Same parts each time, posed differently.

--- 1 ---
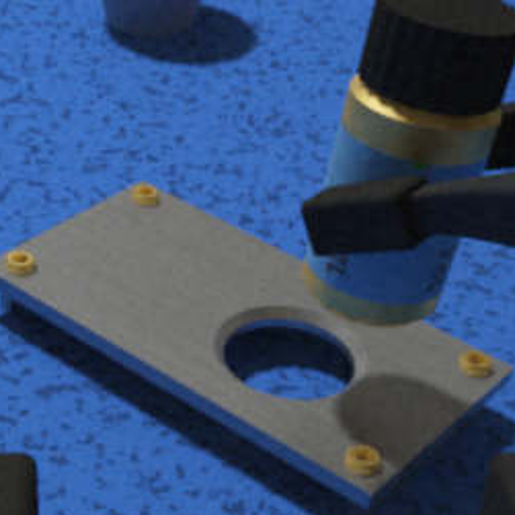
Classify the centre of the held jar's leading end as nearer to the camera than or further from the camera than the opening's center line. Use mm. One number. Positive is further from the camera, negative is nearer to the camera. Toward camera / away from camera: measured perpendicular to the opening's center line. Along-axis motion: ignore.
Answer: -5.7
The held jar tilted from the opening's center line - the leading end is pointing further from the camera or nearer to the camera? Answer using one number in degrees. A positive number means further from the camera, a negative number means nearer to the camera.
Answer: -5
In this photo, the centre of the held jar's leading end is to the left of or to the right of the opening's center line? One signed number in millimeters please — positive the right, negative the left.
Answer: 11.0

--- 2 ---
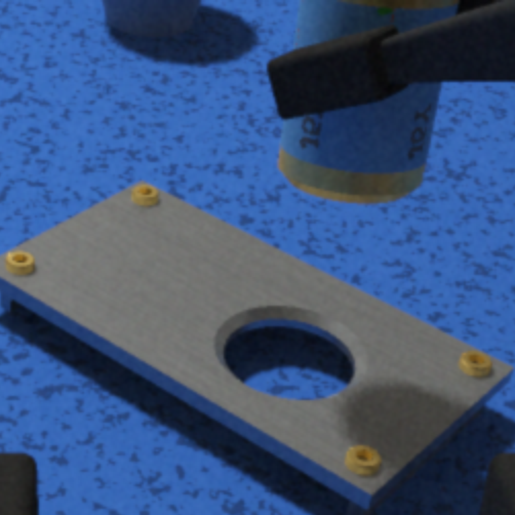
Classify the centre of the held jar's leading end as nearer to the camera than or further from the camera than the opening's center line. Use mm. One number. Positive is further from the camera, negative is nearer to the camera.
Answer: -2.1
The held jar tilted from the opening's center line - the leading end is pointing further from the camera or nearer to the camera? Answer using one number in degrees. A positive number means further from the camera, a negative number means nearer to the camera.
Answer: -11
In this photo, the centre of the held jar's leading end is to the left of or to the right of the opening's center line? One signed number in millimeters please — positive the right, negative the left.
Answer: 3.7

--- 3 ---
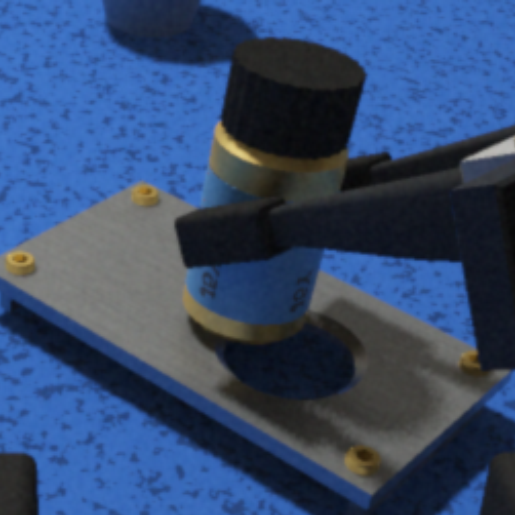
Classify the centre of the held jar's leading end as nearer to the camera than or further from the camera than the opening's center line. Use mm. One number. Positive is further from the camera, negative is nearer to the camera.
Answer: 6.9
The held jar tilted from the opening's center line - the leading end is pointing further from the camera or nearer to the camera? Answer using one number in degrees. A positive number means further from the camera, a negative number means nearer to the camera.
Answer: -5
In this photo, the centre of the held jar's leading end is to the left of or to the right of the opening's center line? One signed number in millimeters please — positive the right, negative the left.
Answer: -10.2

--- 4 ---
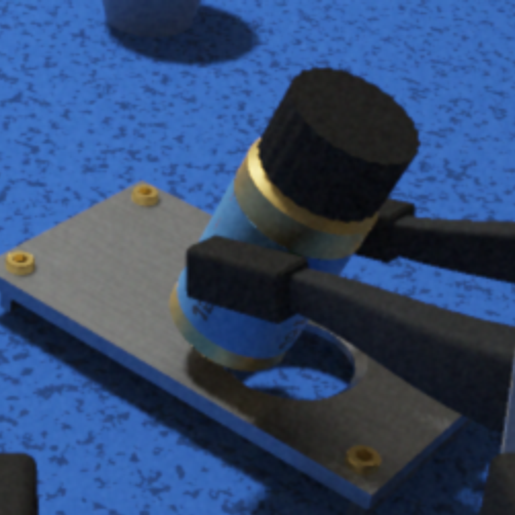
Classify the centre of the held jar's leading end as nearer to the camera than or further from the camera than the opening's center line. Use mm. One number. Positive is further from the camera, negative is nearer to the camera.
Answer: -2.9
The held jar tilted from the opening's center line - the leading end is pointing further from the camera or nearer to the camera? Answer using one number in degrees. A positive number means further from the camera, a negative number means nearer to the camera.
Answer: 5
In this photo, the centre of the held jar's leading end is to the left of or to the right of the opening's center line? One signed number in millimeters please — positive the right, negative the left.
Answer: -12.6

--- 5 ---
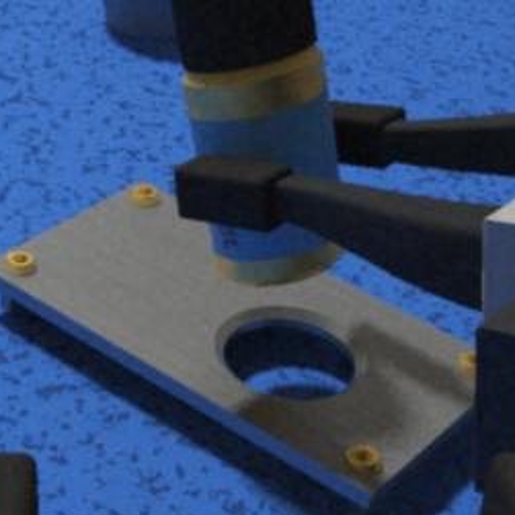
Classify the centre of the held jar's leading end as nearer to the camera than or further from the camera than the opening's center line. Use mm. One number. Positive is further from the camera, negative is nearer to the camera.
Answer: 2.7
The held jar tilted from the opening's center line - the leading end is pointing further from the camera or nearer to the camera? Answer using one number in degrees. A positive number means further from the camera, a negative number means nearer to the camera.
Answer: -10
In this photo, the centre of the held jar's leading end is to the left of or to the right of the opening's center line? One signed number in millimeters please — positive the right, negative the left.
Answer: -4.3

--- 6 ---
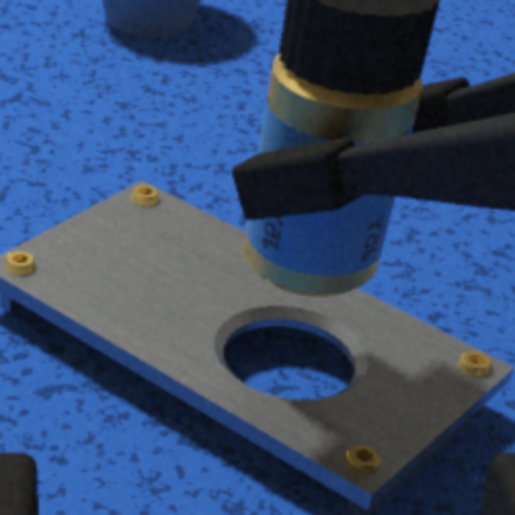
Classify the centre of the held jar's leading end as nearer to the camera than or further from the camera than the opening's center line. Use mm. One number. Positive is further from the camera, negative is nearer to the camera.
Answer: 0.0
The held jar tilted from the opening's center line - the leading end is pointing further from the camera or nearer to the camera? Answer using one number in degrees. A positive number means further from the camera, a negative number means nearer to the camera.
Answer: 0
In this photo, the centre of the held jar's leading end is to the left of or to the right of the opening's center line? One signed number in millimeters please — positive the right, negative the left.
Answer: 0.0

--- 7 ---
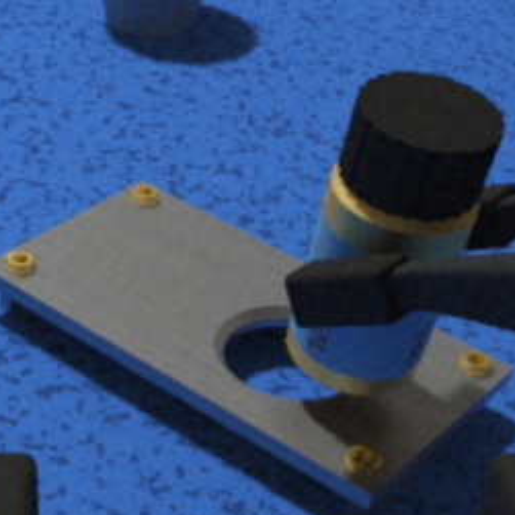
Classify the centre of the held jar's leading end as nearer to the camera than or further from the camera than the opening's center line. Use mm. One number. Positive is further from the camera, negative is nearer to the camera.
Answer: -7.1
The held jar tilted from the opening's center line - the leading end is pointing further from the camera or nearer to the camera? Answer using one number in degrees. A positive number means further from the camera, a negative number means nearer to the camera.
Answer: 4
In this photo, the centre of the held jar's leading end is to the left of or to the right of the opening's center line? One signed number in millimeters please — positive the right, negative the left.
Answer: 10.7

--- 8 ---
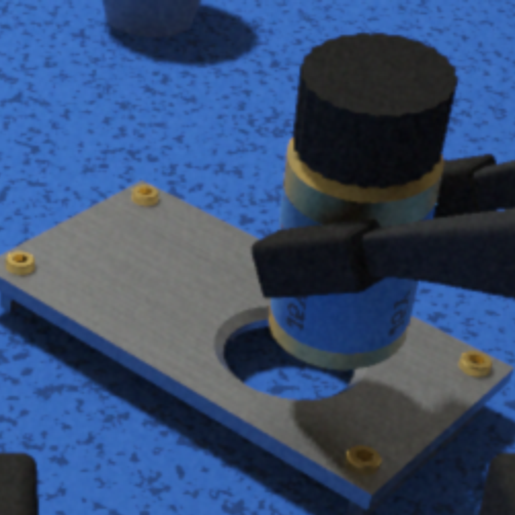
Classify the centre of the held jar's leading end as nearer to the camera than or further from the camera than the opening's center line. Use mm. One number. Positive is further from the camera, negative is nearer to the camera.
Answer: -9.8
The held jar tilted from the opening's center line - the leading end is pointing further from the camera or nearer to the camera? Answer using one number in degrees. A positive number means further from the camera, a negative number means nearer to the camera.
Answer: 6
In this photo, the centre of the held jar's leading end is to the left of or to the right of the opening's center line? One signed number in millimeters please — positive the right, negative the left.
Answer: 7.2
